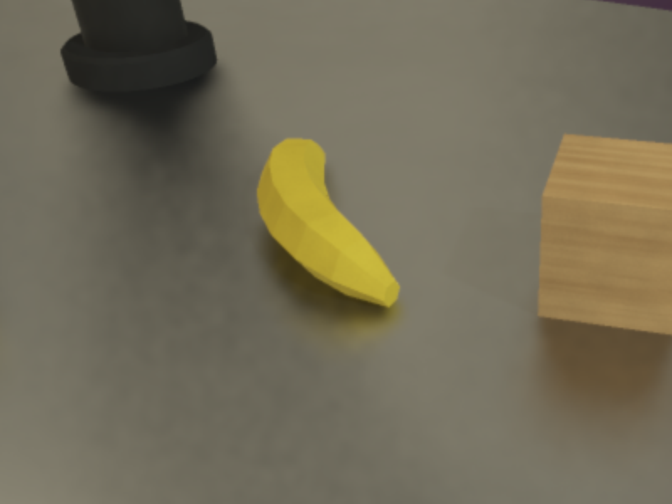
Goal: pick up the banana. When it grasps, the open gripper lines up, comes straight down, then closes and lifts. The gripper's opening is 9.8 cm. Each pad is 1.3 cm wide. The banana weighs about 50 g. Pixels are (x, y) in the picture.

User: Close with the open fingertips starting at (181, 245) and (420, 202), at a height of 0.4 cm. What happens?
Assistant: It's held firmly, and lifts cleanly.
